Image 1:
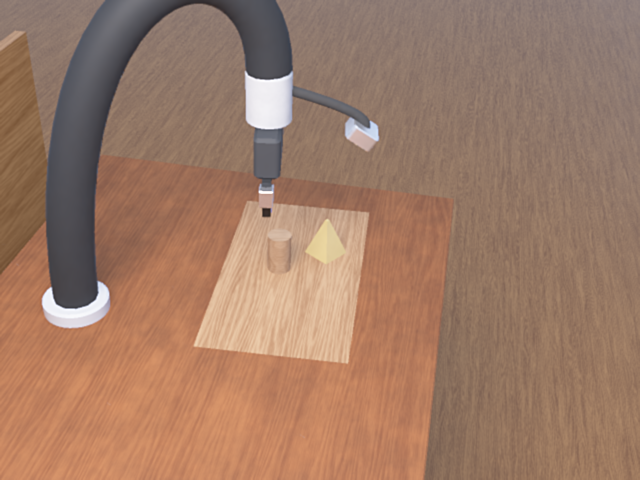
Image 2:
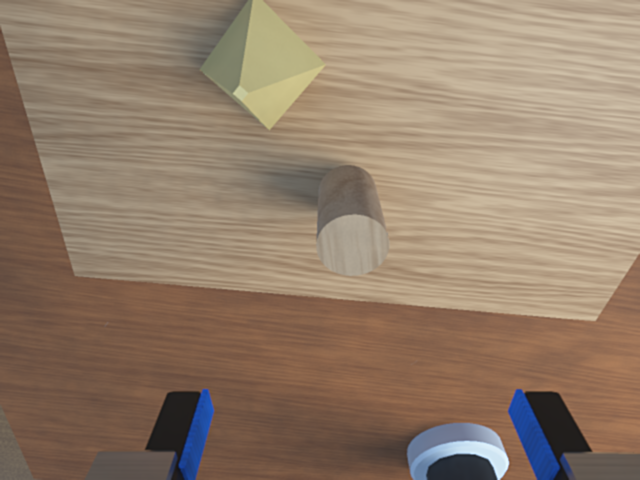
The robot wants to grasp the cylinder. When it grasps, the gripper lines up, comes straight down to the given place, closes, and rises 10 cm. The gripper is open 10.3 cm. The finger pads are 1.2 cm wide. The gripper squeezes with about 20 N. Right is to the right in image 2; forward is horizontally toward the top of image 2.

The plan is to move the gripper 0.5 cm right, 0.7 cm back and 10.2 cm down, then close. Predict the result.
It slips out as the fingers close.
